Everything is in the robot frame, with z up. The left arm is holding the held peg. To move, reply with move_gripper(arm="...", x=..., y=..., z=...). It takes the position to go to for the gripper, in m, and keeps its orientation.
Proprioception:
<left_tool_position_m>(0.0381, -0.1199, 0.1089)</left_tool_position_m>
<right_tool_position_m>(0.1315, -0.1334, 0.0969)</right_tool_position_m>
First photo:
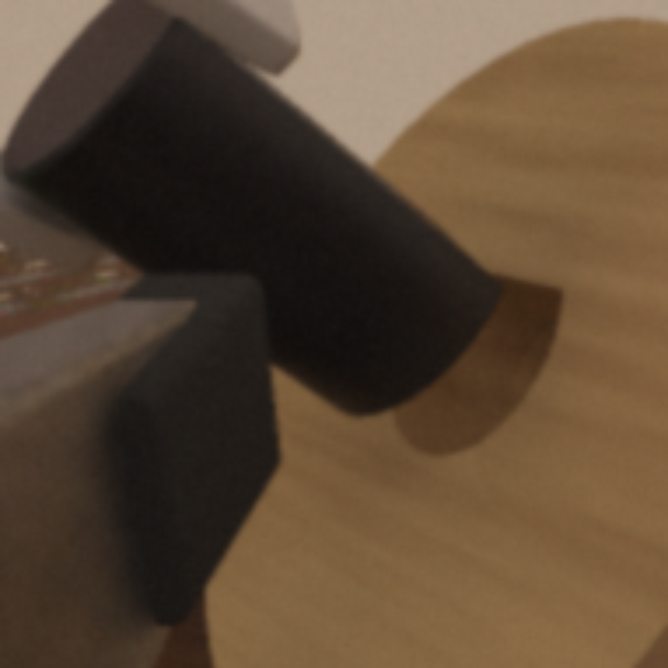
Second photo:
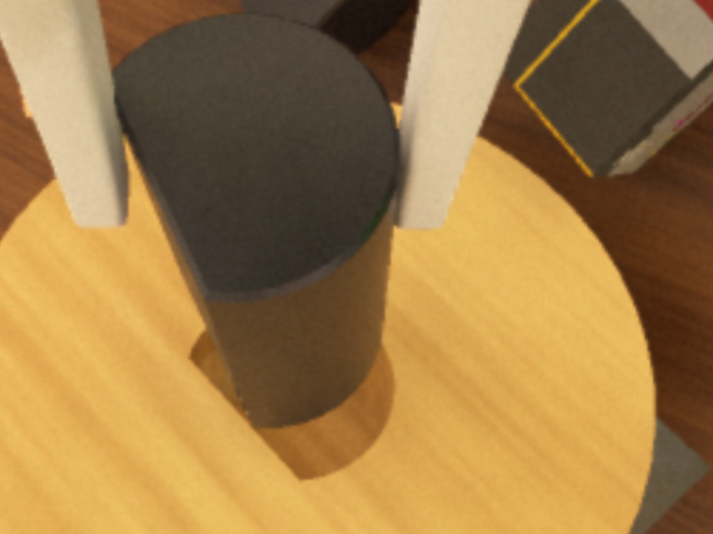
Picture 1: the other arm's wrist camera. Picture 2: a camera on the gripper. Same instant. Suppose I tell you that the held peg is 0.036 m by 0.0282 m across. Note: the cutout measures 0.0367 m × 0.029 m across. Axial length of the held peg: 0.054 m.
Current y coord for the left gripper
-0.1199 m
